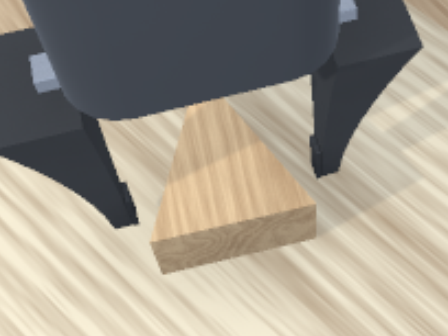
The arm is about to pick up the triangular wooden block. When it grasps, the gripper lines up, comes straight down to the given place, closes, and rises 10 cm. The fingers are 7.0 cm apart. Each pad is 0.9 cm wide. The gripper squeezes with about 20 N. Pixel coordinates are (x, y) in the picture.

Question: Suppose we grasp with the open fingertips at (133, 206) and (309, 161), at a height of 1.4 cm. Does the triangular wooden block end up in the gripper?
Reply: Yes
